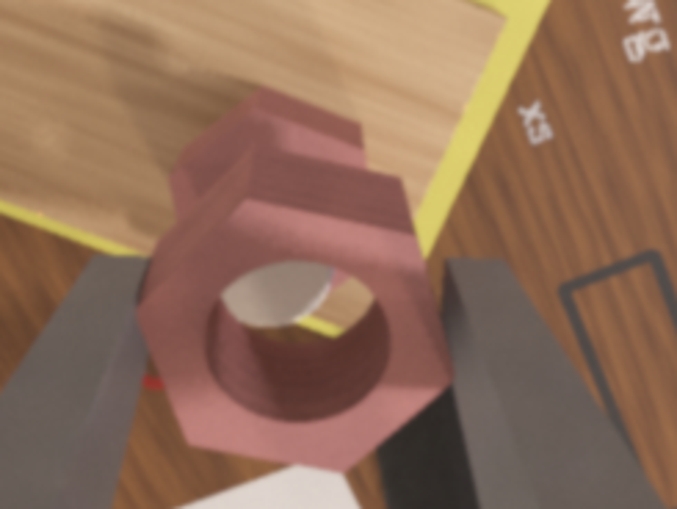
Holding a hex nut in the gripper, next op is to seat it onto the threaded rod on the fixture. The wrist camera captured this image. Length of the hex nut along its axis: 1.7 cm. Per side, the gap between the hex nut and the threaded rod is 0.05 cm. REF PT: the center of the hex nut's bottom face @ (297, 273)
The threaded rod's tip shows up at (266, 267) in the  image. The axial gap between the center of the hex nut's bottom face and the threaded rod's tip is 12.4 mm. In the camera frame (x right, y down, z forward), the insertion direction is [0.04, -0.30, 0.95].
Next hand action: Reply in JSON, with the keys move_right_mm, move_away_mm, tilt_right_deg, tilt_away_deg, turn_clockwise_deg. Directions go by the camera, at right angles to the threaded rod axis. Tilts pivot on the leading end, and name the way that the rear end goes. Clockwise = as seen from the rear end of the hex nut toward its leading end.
{"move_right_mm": -4.3, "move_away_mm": 5.3, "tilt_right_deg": -2, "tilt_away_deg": -4, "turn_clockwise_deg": 0}
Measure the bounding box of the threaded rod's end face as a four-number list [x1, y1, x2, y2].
[203, 208, 329, 325]
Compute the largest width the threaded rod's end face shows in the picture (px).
127 px
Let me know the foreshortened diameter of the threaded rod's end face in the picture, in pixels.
116 px
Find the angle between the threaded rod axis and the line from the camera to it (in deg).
24°
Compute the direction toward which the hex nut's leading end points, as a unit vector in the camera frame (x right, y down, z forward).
[0.01, -0.37, 0.93]
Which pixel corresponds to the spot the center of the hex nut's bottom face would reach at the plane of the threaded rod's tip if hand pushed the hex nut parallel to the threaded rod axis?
(300, 237)
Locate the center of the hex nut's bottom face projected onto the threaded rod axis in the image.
(260, 306)
